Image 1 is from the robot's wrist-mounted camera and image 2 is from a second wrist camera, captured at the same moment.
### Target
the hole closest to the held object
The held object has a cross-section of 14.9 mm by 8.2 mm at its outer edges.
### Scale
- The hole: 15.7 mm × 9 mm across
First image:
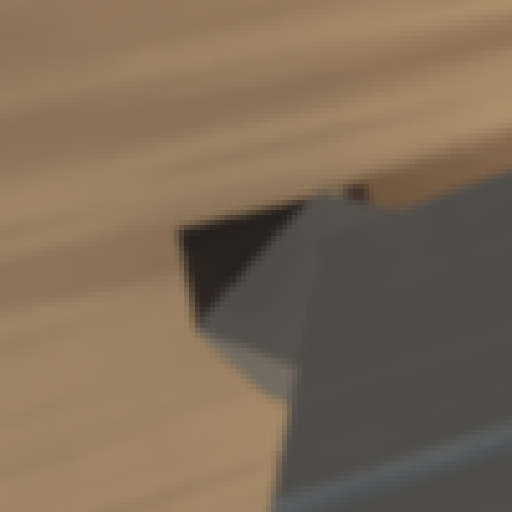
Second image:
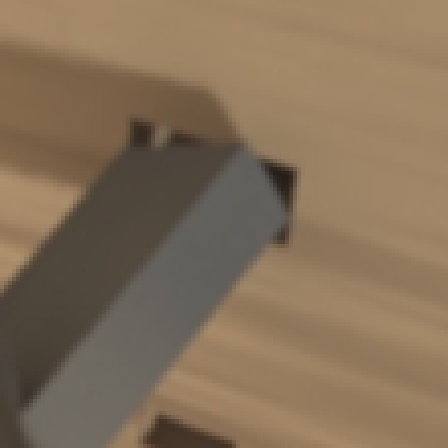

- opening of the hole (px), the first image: (281, 256)
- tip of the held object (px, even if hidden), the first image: (288, 291)
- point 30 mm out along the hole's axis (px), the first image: (439, 402)
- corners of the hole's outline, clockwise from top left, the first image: (176, 228), (365, 182), (379, 282), (195, 332)
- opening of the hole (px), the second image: (209, 183)
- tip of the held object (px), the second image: (207, 177)
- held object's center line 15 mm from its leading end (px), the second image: (107, 299)
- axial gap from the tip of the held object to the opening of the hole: 0.19 cm
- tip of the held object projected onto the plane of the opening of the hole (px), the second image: (216, 164)
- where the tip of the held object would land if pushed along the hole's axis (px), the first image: (279, 283)
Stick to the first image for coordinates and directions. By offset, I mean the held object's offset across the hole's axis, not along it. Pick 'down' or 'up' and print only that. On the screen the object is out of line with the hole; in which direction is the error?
down
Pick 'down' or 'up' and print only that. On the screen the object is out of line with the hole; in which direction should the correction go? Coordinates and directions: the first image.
up
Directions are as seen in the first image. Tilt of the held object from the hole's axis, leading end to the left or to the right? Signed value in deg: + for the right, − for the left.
-8
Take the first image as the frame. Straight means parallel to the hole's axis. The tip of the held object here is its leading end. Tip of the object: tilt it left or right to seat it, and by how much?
Right by 8°
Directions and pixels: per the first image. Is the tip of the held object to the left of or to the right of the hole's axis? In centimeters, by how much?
0.05 cm left
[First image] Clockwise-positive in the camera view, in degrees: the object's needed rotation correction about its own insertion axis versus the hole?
31°
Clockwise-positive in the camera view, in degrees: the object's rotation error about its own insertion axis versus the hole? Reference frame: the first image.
-31°
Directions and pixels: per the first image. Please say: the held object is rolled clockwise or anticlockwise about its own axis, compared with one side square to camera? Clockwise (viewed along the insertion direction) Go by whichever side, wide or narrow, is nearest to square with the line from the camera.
clockwise
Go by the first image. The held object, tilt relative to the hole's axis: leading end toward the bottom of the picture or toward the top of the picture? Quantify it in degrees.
10° down
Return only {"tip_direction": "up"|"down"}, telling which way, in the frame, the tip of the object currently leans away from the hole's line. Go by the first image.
{"tip_direction": "down"}
